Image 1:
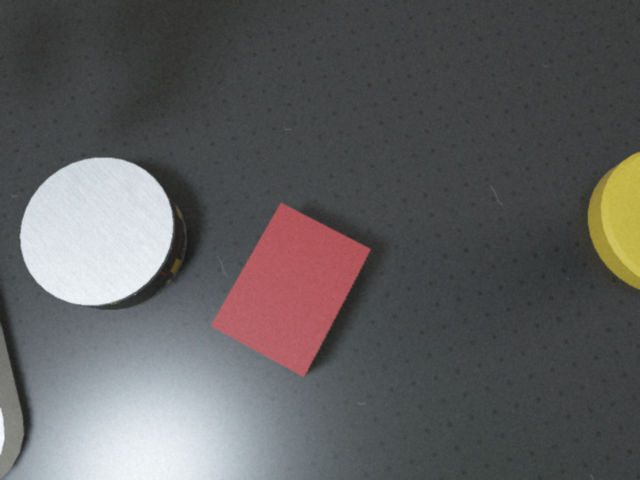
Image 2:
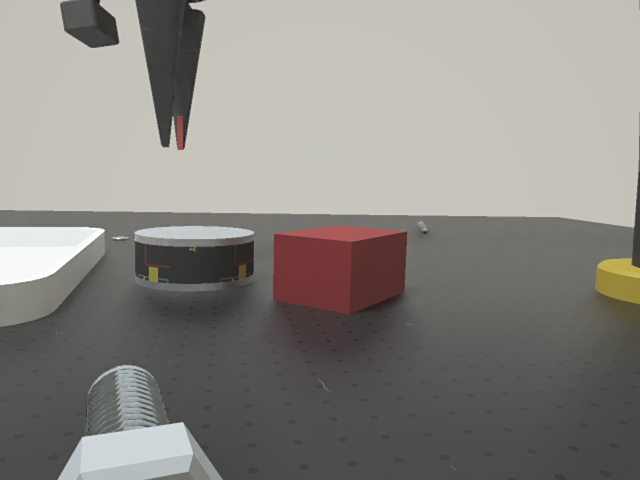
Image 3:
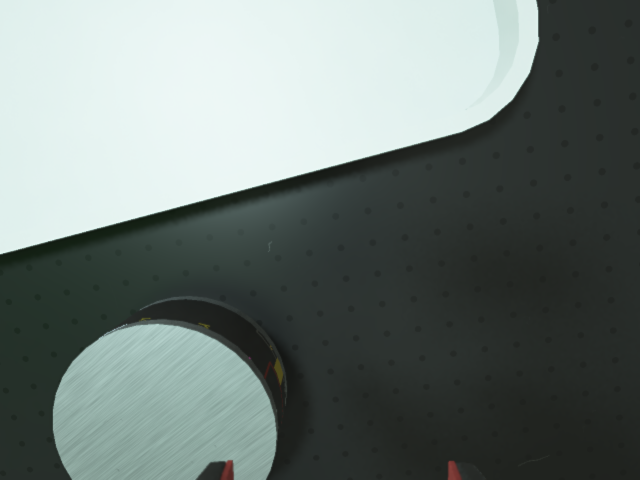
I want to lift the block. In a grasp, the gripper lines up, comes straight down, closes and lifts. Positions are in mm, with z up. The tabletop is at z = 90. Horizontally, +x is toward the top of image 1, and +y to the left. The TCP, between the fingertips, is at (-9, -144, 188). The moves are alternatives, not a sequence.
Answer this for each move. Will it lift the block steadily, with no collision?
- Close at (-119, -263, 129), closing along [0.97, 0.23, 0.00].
No.
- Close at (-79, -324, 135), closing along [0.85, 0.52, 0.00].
No.
